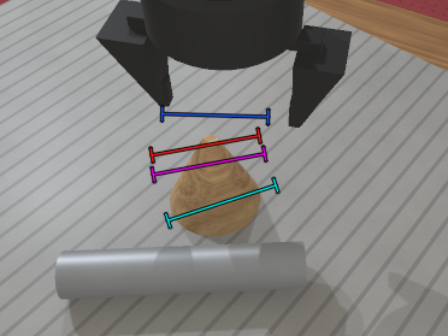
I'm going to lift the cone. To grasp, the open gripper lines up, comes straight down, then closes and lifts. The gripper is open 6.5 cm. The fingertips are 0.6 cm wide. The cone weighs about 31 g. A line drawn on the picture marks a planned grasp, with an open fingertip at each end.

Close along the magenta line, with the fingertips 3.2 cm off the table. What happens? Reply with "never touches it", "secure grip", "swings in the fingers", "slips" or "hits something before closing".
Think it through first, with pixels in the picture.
Open fingertips: (153, 174) and (264, 153)
Way in: clear.
The fingers overlap it by 2.1 cm from their tips.
Width at the pads: 2.6 cm
Once gripped, the pads press on it about 25° from head-on.
Weight: about 31 g
Center of mass: (213, 182), 0.2 cm horizontally from the middle of where it's gripped
The pads can hold that.
Answer: secure grip
